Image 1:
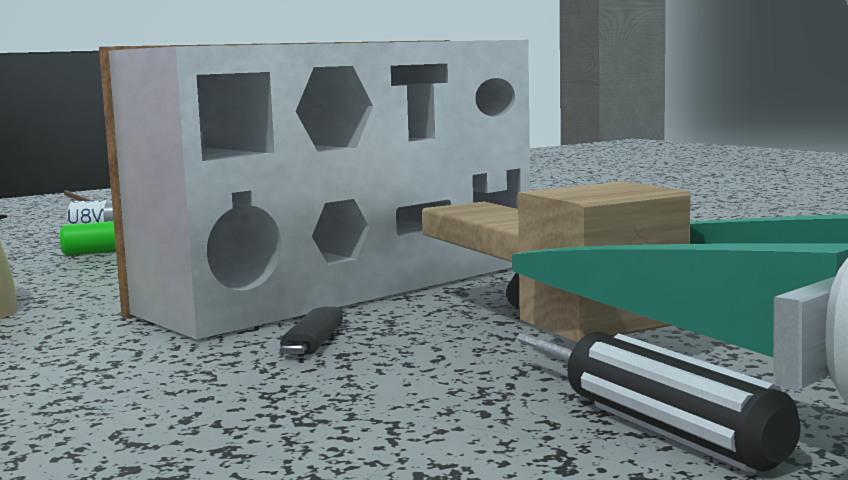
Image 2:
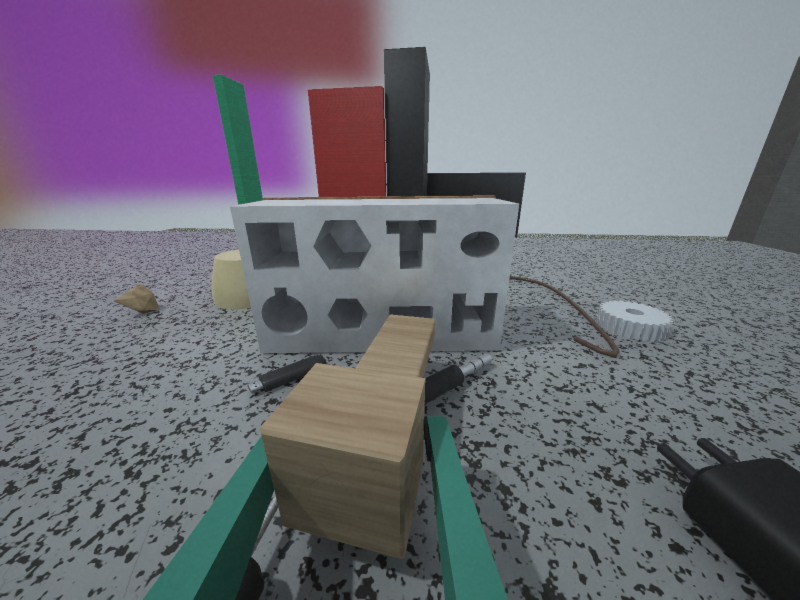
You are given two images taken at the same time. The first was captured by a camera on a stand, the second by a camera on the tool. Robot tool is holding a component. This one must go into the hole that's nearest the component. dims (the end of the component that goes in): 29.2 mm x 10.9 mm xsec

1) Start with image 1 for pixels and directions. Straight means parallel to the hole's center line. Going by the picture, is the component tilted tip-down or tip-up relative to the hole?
tip-up

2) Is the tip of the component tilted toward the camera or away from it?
away

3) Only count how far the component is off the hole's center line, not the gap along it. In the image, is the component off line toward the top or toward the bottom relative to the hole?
Toward the top
